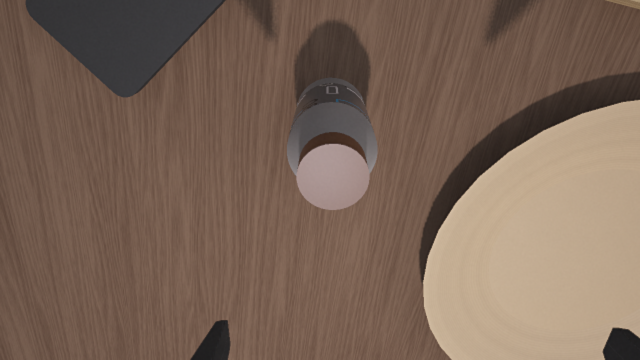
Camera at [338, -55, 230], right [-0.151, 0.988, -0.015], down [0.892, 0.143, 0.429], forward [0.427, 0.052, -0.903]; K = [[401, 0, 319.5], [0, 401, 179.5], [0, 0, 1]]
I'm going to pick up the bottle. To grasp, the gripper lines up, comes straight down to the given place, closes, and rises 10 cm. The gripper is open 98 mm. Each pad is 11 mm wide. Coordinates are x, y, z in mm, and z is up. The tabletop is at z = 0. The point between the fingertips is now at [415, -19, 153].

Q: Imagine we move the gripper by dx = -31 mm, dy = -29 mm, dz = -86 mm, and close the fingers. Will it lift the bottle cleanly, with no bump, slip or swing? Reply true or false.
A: false
